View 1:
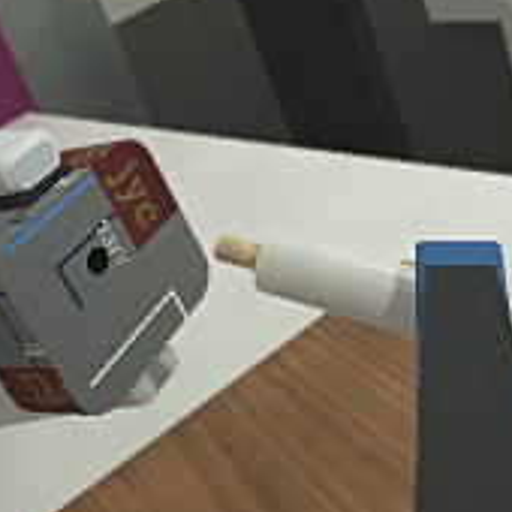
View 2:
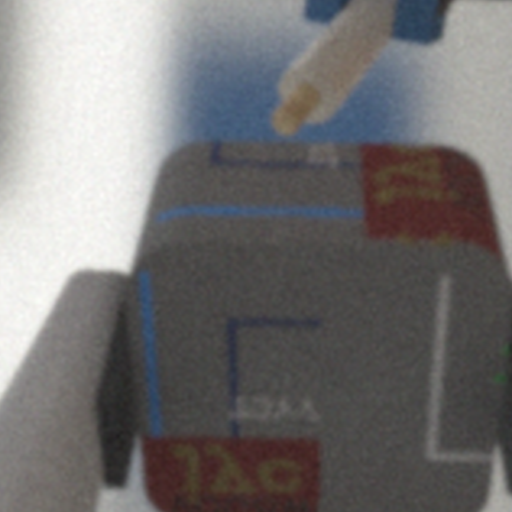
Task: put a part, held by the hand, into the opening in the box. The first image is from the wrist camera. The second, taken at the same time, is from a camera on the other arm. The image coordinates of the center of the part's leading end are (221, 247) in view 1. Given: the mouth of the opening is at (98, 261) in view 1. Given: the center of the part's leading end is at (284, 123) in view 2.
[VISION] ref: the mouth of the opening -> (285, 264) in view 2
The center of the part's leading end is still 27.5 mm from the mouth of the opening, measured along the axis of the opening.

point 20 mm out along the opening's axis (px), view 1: (188, 254)
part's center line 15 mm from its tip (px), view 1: (313, 273)
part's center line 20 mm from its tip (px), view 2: (339, 58)
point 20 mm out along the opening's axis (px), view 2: (292, 158)
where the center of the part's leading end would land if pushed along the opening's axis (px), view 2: (273, 260)
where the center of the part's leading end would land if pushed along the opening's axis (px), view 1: (92, 256)
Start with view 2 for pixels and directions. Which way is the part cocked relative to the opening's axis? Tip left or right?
left
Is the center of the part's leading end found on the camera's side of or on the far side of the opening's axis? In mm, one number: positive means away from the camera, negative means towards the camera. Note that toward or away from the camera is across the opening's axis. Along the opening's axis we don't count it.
0
